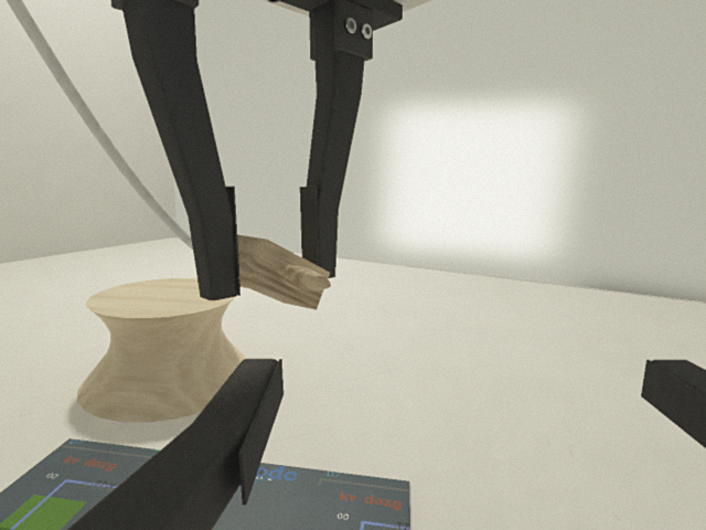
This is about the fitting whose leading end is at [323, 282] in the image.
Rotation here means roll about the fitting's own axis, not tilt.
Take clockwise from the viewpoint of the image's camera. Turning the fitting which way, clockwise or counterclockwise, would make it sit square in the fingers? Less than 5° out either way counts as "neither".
Counterclockwise
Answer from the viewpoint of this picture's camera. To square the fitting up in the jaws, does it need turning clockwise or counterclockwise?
Counterclockwise
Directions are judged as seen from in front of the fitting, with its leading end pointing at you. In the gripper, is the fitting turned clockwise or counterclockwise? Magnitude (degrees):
29° clockwise
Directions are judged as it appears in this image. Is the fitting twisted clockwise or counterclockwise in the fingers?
Clockwise
